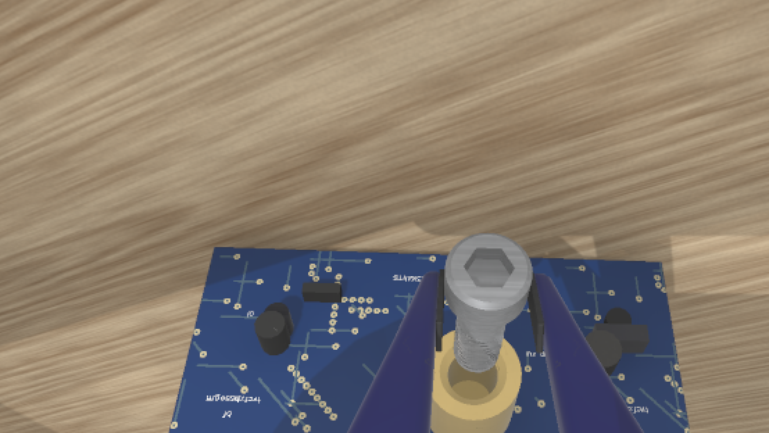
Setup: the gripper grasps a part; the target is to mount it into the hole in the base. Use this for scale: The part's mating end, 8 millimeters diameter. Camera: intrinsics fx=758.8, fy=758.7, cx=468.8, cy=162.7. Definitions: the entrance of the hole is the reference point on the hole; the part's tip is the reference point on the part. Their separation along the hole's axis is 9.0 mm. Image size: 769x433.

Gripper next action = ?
It's lined up and straight, so slide it straight in.

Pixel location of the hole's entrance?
(473, 371)

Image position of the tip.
(476, 351)

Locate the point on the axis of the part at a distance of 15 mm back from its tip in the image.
(482, 311)

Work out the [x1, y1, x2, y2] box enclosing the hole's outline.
[448, 348, 498, 396]

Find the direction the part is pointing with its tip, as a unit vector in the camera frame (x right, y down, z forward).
[-0.06, 0.61, 0.79]

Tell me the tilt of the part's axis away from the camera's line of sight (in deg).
24

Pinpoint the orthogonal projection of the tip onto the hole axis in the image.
(476, 351)

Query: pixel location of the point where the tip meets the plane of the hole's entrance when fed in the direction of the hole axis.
(473, 371)
